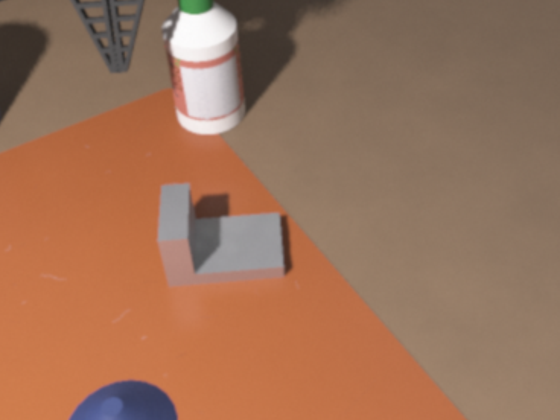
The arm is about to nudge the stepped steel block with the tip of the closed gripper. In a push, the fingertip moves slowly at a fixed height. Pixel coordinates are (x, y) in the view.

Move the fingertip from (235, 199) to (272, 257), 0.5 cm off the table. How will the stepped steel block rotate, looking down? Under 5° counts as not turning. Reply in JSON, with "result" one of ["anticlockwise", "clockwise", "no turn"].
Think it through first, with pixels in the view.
In the view, it goes mostly down.
The center of mass is at (205, 240). Projected to the push's height, it's at (207, 250).
The push's line passes right of the center of mass.
Pushing down, right of the center of mass, turns it clockwise.
Answer: {"result": "clockwise"}
